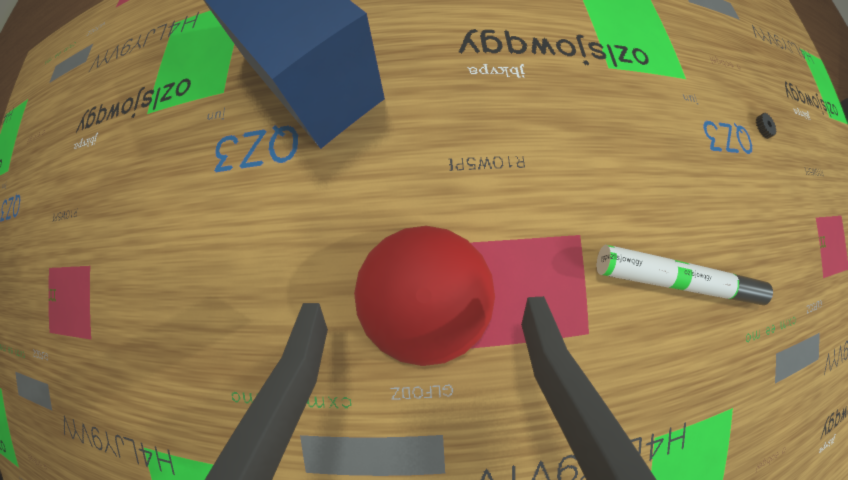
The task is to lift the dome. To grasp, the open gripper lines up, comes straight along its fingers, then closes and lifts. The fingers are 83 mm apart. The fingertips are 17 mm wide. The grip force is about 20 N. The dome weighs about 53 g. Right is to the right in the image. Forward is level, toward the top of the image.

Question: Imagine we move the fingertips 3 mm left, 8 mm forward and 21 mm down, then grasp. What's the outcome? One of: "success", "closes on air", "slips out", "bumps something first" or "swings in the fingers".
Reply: success

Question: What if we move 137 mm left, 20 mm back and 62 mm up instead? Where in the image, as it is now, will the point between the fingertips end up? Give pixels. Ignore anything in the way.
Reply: [56, 348]

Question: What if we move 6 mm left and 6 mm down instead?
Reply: [409, 315]

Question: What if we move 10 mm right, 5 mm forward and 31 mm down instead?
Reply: [444, 302]

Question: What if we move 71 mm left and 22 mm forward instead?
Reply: [262, 260]

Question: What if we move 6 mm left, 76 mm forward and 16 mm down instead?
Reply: [411, 153]
